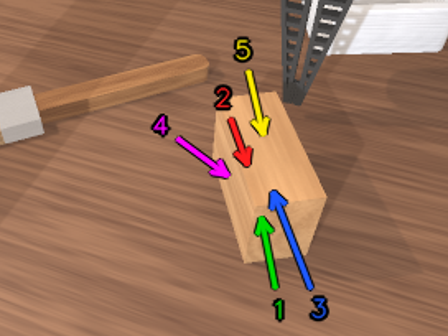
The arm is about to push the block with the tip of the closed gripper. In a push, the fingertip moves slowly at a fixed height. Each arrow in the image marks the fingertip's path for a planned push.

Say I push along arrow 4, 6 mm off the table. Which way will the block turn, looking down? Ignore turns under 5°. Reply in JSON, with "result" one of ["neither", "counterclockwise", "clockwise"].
{"result": "clockwise"}
